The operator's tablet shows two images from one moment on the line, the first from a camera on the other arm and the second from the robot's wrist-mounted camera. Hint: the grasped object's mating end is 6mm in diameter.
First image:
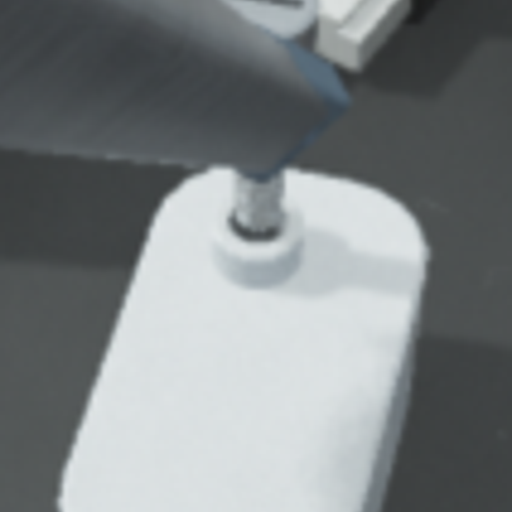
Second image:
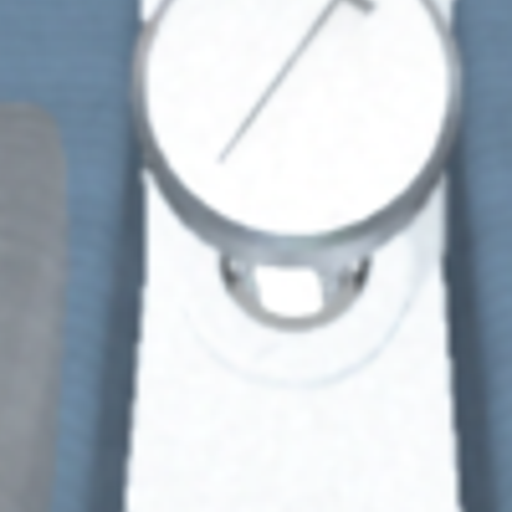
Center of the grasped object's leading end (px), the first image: (258, 211)
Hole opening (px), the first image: (258, 221)
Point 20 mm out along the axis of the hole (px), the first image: (262, 107)
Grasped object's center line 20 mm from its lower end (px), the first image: (263, 97)
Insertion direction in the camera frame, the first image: [0.05, 0.56, 0.83]
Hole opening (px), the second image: (294, 254)
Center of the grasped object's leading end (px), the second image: (295, 248)
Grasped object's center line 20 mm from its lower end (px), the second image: (295, 167)
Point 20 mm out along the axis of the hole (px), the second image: (295, 175)
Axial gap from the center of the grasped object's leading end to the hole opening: 2 mm
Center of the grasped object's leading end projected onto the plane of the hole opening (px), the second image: (294, 254)
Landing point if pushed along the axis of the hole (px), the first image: (258, 221)
